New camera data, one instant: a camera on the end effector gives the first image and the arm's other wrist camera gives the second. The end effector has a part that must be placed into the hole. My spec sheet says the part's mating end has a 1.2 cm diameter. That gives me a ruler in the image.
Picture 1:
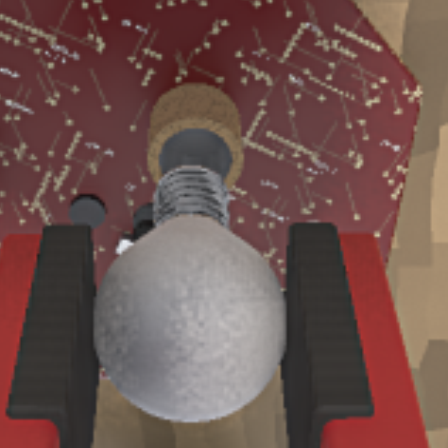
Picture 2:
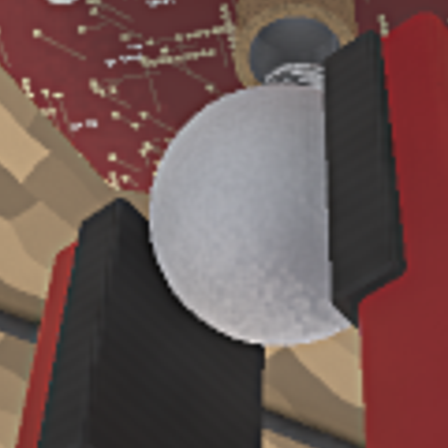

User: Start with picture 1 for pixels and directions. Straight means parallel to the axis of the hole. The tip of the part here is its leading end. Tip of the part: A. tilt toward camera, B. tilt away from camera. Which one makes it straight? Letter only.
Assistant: B
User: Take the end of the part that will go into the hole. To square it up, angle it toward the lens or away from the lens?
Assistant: Away from the lens
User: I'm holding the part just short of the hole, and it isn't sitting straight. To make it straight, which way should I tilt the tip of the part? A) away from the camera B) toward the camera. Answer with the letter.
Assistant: A
